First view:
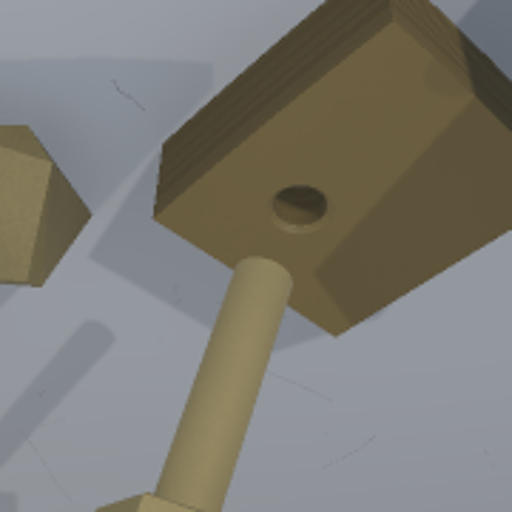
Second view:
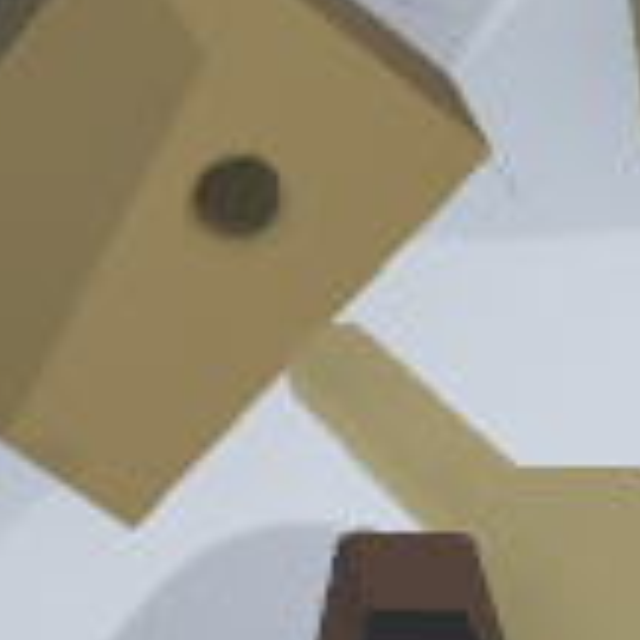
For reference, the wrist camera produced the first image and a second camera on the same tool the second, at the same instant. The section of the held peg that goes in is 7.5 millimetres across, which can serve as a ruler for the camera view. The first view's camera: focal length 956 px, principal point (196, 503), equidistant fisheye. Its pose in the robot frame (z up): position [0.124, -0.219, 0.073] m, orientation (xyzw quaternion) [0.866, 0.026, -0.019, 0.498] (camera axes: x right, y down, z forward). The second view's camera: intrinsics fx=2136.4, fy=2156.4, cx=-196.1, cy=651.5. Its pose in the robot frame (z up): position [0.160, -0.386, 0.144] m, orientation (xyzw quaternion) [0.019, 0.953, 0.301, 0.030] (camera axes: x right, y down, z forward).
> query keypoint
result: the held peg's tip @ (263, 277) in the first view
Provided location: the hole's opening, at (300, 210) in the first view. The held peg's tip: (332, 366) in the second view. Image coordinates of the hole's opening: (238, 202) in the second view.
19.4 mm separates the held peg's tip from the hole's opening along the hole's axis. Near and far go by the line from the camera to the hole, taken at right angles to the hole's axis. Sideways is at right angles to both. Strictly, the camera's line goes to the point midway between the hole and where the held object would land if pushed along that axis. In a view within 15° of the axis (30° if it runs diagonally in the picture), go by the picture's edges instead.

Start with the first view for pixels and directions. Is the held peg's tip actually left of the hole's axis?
Yes
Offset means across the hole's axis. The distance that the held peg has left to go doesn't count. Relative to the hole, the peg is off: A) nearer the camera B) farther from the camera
A
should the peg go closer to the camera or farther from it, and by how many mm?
farther from the camera, 6.1 mm
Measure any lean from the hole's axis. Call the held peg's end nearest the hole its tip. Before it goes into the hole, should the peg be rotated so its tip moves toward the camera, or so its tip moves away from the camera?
It should be rotated so its tip moves away from the camera.
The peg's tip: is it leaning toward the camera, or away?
toward
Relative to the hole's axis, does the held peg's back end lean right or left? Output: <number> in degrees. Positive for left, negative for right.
14
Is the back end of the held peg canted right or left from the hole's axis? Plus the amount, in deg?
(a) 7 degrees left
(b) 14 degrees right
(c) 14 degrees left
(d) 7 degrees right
c
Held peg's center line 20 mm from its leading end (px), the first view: (218, 409)
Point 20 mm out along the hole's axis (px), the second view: (269, 307)
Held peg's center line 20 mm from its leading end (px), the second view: (441, 471)
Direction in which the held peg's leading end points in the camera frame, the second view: [-0.18, -0.48, 0.86]
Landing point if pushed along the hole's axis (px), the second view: (297, 261)
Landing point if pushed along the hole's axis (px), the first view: (265, 177)
